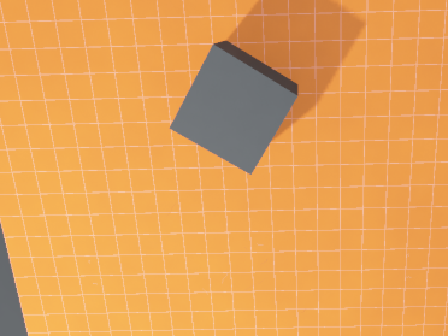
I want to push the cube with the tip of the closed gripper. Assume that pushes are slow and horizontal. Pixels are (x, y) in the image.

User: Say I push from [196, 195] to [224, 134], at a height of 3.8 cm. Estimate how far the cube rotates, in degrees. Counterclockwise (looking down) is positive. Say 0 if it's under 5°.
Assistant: 0
